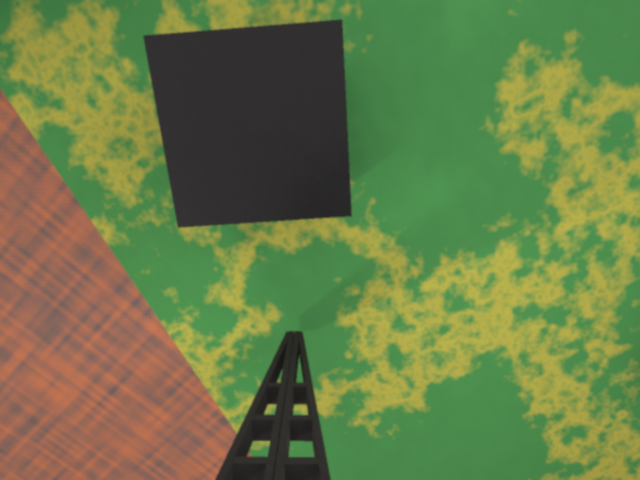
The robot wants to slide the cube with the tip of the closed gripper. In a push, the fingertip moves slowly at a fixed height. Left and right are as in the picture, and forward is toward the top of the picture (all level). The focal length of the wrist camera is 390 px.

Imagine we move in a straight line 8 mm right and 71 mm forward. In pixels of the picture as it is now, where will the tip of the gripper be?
(315, 124)

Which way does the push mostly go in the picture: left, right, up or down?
up

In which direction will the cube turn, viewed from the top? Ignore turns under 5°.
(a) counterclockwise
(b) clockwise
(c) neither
a
